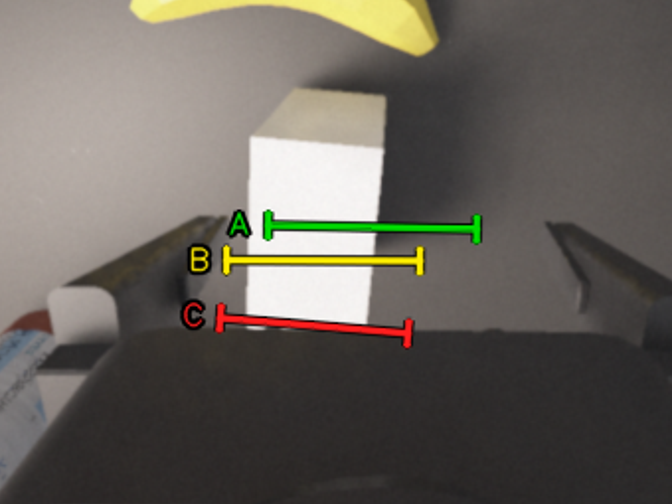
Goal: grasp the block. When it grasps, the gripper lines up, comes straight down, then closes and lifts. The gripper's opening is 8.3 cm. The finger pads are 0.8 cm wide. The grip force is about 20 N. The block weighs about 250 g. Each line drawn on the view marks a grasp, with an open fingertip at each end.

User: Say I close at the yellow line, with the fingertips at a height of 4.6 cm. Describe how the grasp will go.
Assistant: It's held firmly, and lifts cleanly.
